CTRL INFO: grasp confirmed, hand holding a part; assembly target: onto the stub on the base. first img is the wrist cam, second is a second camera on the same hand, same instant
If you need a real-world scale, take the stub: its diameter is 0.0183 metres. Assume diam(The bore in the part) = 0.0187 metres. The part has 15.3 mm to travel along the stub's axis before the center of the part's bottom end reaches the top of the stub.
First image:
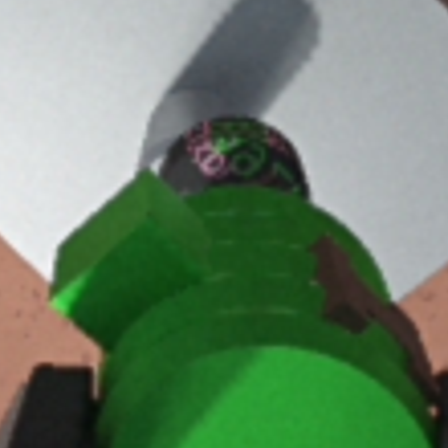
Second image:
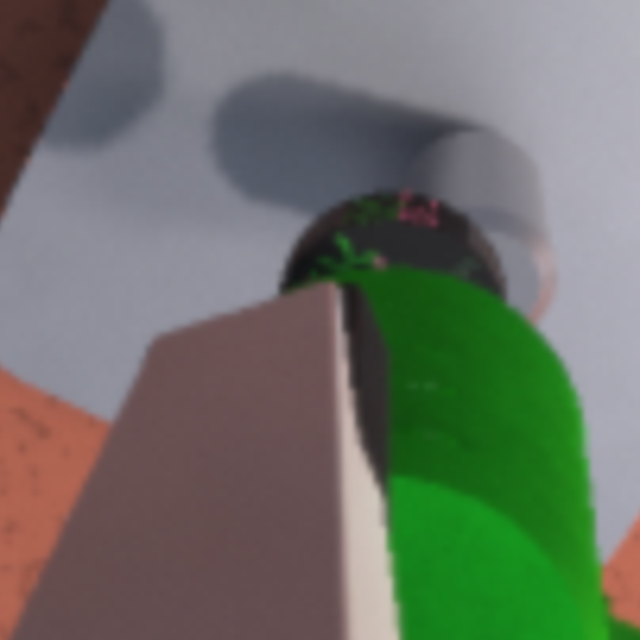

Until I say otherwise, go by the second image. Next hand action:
Swing the part's tail end 4.7° away from the viewer, pivoting on its leading end. Shift the part 9.5 mm to the right and 6.0 mm away from the viewer. Then guide it straight on.
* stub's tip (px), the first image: (184, 188)
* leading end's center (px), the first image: (231, 185)
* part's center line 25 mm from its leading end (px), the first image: (240, 253)
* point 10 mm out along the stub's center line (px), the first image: (180, 212)
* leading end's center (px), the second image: (393, 297)
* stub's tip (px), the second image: (479, 285)
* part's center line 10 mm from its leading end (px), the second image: (390, 330)
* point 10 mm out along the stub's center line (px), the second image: (481, 322)
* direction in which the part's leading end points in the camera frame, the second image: [0.03, -0.20, 0.98]
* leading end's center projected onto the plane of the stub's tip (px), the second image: (395, 241)
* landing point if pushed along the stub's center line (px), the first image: (234, 151)
